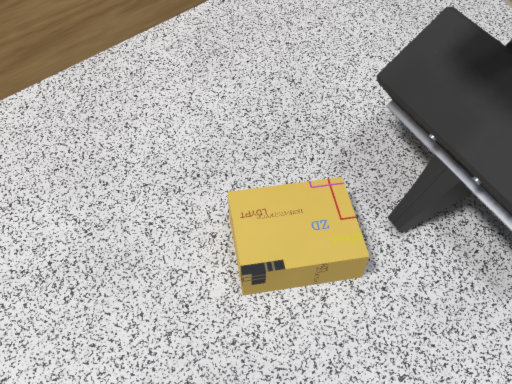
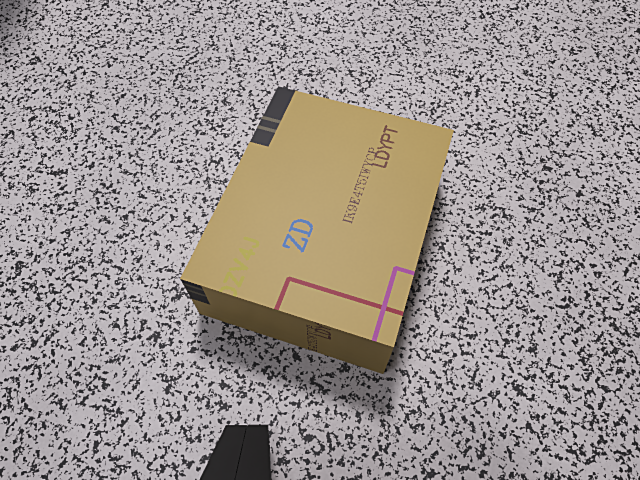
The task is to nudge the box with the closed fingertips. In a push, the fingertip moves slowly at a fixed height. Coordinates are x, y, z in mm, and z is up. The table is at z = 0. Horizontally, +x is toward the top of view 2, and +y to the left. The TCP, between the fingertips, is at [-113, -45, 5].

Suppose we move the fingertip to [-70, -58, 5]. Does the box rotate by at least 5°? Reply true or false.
false
